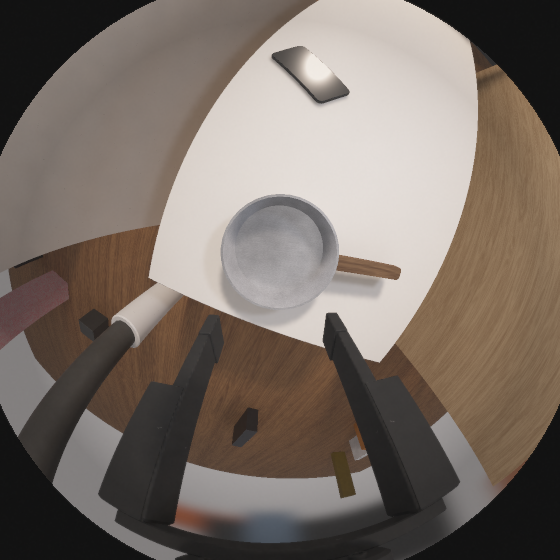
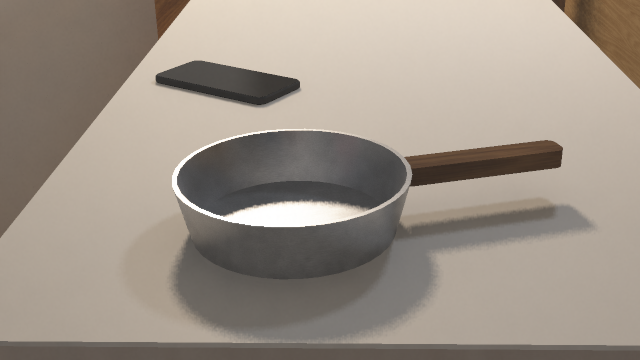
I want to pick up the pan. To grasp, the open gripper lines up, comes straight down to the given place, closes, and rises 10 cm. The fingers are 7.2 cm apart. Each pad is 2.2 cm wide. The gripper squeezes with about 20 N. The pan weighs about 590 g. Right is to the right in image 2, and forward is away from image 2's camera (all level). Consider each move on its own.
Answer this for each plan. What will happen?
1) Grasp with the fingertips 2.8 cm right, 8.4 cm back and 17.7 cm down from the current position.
The fingers miss it, and close on air.
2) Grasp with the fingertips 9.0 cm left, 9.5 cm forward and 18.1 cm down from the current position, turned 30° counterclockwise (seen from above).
The fingers miss it, and close on air.
